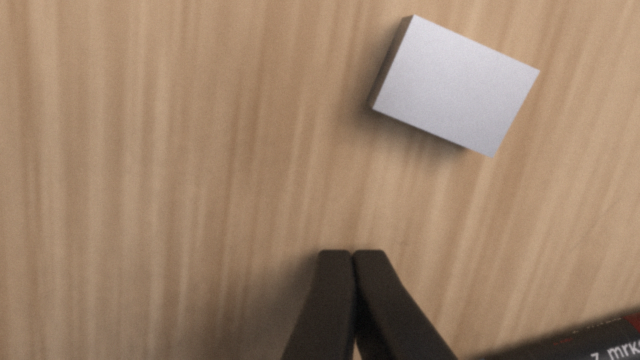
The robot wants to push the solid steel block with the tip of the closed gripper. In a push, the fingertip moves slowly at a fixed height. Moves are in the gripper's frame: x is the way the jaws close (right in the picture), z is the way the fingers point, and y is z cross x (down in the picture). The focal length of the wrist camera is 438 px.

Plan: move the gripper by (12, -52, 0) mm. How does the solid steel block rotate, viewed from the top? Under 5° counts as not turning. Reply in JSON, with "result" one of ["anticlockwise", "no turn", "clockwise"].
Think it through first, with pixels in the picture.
The push goes from (351, 281) to (404, 102).
In the picture, it goes mostly up.
The center of mass is at (446, 86).
The push's line passes left of the center of mass.
Pushing up, left of the center of mass, turns it clockwise.
Answer: {"result": "clockwise"}
